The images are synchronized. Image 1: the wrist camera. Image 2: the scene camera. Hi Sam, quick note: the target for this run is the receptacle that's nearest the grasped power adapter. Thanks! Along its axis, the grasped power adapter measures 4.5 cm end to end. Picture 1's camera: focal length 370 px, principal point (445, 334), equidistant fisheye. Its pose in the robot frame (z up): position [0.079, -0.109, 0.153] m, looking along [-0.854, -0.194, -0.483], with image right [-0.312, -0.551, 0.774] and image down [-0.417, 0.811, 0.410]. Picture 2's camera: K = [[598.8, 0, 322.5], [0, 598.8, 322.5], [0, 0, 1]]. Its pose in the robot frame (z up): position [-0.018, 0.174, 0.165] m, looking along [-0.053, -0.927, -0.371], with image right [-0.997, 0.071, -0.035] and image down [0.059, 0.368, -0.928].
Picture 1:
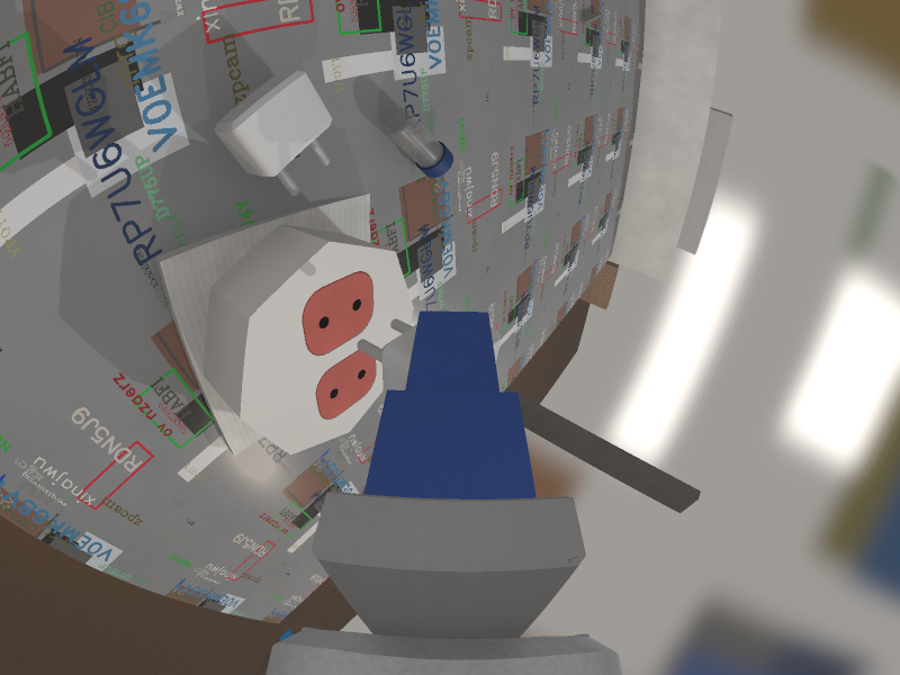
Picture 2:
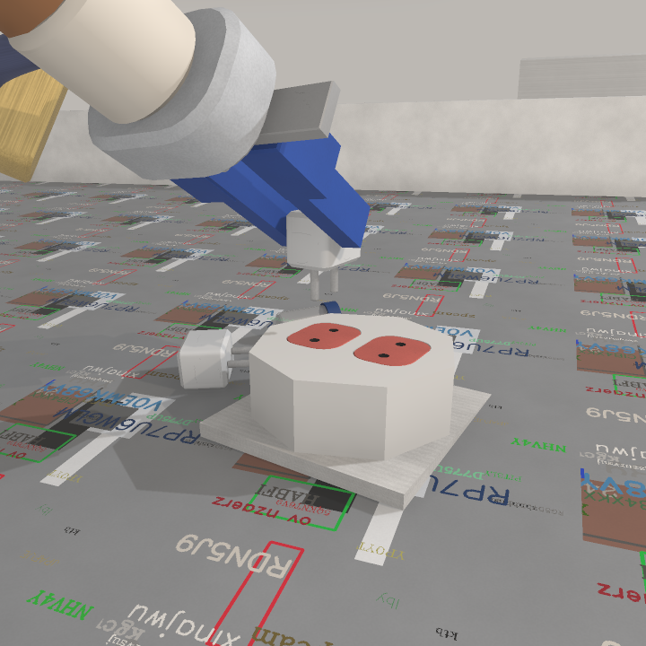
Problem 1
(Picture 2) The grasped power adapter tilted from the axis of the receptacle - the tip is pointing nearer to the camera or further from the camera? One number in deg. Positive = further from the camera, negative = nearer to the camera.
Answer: 0

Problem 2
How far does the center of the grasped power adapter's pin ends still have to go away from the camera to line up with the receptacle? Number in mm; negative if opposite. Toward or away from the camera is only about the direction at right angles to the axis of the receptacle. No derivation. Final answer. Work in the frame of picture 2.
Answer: 0.0

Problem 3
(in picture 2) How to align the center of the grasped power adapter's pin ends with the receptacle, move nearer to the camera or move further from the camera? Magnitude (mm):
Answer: 0.0 mm

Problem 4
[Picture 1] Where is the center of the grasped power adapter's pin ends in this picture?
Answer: (377, 332)

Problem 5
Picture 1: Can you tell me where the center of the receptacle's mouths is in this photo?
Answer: (341, 313)

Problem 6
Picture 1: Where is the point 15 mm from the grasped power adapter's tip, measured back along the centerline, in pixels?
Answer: (406, 348)

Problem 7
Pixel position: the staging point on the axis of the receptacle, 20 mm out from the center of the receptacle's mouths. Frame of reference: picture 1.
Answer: (373, 331)

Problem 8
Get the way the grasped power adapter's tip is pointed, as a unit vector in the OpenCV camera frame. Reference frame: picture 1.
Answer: [-0.82, -0.38, 0.44]

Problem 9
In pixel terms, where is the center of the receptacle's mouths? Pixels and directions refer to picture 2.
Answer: (324, 335)

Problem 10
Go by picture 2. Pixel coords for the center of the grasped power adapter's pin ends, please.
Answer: (324, 295)

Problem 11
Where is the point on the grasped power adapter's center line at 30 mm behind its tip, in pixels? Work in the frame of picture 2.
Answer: (324, 239)

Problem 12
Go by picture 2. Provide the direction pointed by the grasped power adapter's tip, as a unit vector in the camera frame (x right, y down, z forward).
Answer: [0.00, 0.95, 0.31]

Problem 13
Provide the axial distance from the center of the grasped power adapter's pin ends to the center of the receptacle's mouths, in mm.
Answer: 21.9 mm

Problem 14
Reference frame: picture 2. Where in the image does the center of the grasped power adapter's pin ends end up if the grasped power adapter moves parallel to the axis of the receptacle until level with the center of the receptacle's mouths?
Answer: (324, 335)

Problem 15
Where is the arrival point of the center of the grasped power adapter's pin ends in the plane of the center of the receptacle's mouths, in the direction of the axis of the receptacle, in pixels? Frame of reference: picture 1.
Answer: (340, 313)
